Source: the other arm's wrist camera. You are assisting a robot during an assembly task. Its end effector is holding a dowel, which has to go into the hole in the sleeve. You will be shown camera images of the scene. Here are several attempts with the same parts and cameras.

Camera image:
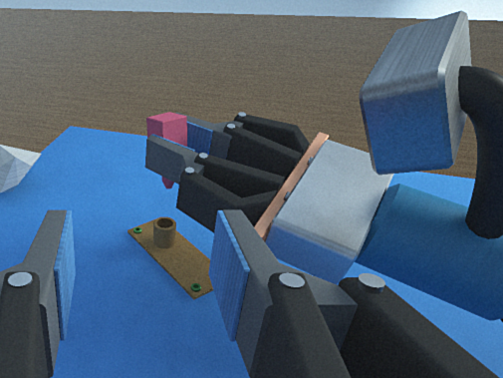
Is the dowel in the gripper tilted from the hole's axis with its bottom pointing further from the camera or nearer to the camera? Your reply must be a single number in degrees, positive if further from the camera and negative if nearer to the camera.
-10
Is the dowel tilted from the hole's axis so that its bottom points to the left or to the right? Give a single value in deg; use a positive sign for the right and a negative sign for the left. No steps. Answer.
4
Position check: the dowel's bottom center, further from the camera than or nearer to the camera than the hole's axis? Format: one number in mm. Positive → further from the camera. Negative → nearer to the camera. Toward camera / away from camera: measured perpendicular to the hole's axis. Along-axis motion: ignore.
3.5
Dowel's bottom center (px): [168, 187]
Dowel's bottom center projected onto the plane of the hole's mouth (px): [167, 220]

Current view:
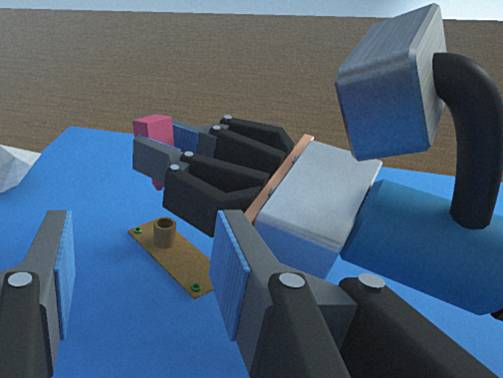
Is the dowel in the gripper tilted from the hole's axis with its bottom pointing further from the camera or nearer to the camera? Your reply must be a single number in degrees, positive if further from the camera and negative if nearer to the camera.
-12
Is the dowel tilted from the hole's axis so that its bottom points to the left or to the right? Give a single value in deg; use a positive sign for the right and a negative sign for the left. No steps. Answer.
7
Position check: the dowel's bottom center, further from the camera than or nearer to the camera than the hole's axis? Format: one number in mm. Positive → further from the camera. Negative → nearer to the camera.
2.3
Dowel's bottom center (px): [159, 189]
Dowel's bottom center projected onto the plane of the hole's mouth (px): [158, 220]

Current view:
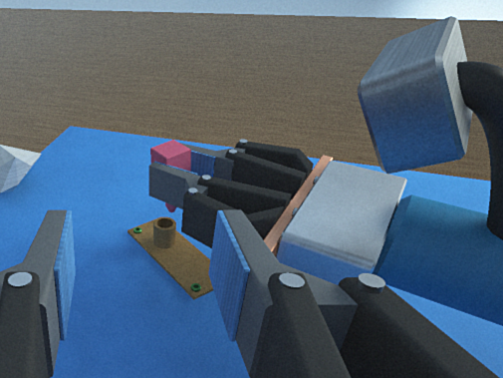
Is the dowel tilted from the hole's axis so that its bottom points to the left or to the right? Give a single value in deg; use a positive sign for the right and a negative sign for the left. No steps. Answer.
3
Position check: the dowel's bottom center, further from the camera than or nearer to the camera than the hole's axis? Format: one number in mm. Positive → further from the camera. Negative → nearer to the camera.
-0.8
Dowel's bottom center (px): [171, 210]
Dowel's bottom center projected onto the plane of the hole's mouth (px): [171, 224]

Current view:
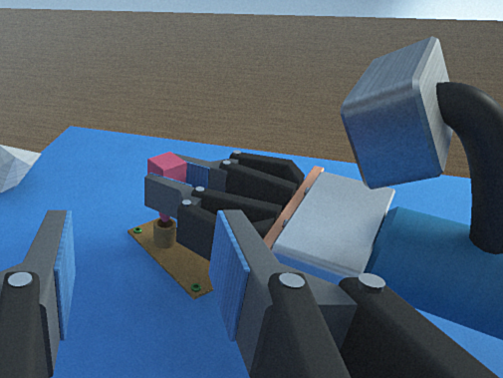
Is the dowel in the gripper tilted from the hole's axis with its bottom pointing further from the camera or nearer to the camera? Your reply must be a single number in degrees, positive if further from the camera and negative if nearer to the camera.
0
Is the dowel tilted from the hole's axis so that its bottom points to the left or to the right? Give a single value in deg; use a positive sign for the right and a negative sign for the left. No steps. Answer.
0
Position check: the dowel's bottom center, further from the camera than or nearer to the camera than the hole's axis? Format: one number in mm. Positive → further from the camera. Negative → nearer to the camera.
0.0
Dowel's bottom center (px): [165, 220]
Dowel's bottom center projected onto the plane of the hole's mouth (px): [164, 223]
